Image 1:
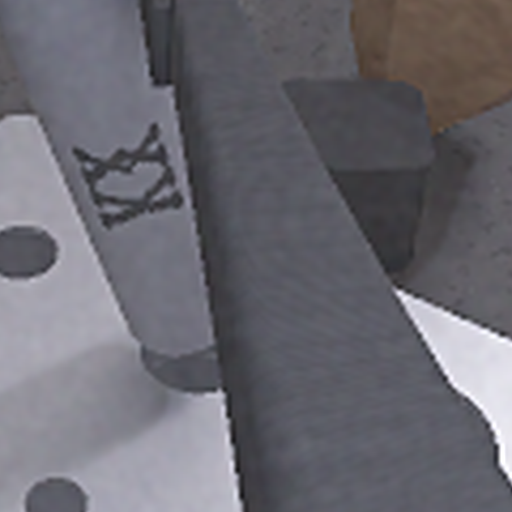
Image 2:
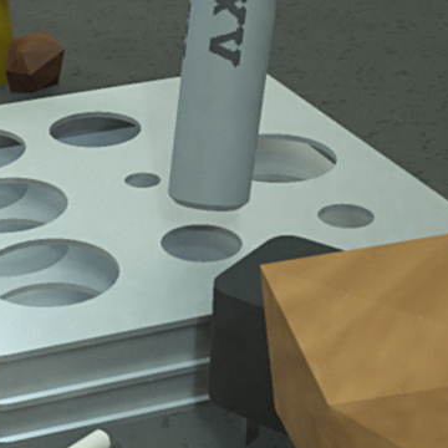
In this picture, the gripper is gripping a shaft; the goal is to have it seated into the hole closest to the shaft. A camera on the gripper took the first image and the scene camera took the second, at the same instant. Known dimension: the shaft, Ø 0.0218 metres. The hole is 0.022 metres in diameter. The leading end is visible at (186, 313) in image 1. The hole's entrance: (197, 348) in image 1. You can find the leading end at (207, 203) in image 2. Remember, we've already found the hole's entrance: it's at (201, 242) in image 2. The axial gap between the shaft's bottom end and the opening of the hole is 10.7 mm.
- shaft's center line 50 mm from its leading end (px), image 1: (115, 125)
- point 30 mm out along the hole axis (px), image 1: (204, 240)
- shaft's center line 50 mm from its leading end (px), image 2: (231, 11)
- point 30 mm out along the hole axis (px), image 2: (205, 140)
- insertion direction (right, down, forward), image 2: [0.06, 0.84, 0.53]
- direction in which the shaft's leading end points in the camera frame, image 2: [-0.06, 0.94, 0.33]
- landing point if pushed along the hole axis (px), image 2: (205, 238)
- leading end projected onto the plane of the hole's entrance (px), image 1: (184, 348)

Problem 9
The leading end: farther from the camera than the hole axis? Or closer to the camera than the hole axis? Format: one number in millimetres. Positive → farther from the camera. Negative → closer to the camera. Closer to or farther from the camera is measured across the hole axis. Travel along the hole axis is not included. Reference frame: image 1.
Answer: -0.3

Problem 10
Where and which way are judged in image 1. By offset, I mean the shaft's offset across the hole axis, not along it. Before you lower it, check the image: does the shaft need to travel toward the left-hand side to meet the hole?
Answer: No

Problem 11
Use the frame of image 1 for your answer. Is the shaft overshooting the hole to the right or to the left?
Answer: left

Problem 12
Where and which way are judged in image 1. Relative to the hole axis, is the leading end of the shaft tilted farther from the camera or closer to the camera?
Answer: farther

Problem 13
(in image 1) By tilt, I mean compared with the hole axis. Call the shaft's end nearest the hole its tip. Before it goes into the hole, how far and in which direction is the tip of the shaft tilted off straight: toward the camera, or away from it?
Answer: 4° away from the camera

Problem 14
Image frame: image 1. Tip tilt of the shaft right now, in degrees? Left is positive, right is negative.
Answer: -14°

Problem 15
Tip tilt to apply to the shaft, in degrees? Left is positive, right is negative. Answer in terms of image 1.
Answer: +14°

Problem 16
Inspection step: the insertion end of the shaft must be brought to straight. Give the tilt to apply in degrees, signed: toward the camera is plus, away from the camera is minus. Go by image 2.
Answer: -14°

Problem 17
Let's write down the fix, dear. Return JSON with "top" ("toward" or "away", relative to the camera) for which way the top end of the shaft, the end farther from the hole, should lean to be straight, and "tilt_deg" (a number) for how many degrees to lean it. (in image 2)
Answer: {"top": "toward", "tilt_deg": 14}
